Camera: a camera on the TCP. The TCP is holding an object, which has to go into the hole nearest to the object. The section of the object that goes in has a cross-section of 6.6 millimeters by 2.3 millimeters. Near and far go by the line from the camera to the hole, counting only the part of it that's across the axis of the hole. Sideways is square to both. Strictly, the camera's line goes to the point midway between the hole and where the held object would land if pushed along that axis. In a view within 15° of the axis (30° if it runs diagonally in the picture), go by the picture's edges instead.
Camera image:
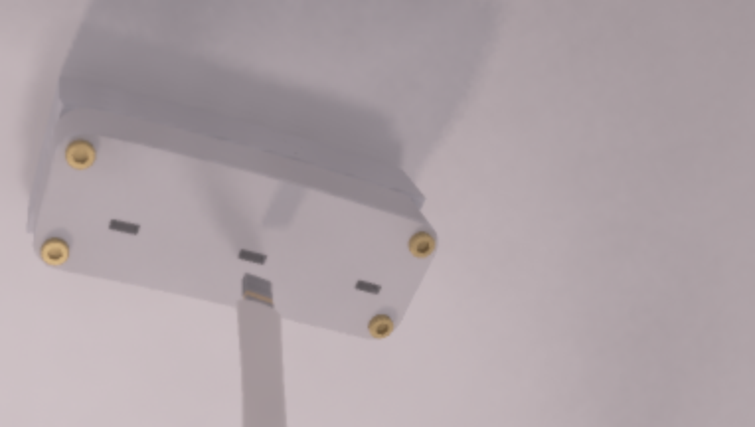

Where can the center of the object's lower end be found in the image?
[256, 280]
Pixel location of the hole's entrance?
[252, 256]
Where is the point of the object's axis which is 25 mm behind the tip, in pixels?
[260, 339]
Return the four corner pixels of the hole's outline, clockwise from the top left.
[240, 248], [267, 255], [264, 265], [237, 258]
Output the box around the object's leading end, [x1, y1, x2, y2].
[241, 272, 271, 289]
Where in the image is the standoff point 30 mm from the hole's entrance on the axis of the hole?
[278, 326]
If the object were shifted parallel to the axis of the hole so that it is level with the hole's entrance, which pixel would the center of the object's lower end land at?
[250, 264]
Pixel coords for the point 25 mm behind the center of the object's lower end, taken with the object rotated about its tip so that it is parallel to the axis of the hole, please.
[278, 341]
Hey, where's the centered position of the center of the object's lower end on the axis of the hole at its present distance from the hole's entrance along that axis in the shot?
[258, 273]
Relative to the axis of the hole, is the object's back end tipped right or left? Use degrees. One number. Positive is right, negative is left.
-8
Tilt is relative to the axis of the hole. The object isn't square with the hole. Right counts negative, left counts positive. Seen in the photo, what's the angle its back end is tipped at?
8°
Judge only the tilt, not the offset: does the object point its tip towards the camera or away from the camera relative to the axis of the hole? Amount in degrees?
4° away
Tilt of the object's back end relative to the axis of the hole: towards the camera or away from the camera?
Towards
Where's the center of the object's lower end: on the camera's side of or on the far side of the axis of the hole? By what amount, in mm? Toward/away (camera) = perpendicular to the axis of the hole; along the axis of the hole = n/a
1.7 mm to the far side
